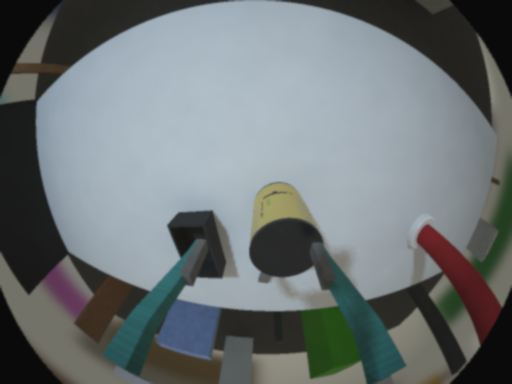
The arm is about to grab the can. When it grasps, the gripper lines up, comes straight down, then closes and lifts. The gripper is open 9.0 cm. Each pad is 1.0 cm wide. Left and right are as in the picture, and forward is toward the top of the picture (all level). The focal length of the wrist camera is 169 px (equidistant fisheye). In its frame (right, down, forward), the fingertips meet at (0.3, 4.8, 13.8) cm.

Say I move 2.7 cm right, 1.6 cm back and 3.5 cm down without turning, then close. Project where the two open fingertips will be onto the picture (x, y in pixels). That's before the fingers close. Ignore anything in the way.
(242, 237) and (323, 238)

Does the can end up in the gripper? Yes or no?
Yes

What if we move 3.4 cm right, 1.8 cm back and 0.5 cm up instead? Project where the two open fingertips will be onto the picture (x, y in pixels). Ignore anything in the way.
(246, 266) and (341, 263)

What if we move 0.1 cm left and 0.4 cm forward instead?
(205, 241) and (309, 244)
